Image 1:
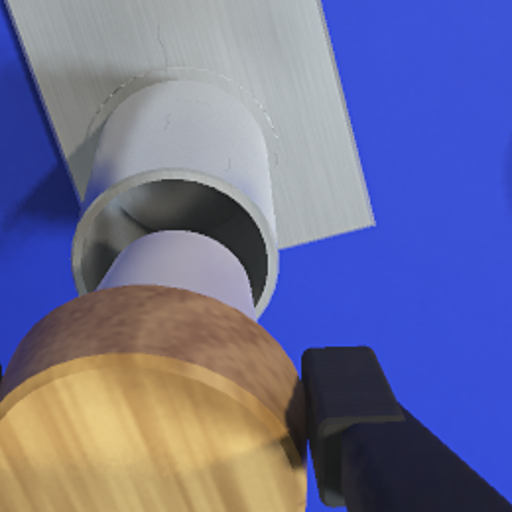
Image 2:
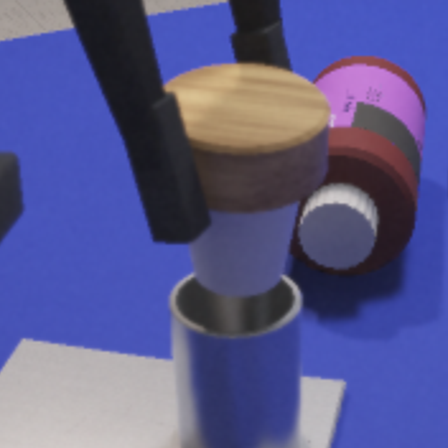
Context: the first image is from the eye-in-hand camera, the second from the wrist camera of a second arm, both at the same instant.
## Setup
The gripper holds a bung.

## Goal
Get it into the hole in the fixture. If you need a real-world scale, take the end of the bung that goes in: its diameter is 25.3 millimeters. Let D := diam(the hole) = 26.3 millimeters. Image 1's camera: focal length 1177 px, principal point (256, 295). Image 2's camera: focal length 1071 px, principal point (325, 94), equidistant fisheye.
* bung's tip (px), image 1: (179, 293)
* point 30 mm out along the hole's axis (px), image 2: (231, 176)
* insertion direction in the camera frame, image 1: [-0.03, -0.45, 0.89]

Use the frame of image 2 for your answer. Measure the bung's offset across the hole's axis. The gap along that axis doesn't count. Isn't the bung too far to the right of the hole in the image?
Yes

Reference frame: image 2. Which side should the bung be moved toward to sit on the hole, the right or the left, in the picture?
left
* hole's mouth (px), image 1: (174, 266)

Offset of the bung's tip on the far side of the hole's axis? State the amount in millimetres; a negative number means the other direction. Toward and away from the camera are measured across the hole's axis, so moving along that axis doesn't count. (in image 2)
0
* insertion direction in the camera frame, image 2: [-0.01, 0.92, 0.38]
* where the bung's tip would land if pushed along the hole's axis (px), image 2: (239, 296)
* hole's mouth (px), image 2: (235, 297)
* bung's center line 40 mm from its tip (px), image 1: (140, 489)
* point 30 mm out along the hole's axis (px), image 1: (167, 376)
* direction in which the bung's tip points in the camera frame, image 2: [-0.06, 0.88, 0.48]
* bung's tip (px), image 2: (238, 268)
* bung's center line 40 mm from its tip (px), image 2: (240, 107)
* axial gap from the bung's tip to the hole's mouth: 7 mm

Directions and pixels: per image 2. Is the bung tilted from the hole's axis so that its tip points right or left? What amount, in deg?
left, 2 degrees
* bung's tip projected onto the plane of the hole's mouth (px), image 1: (180, 270)

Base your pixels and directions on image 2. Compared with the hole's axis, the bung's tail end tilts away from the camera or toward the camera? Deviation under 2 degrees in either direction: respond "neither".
toward

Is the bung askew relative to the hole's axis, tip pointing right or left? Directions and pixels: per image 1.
right
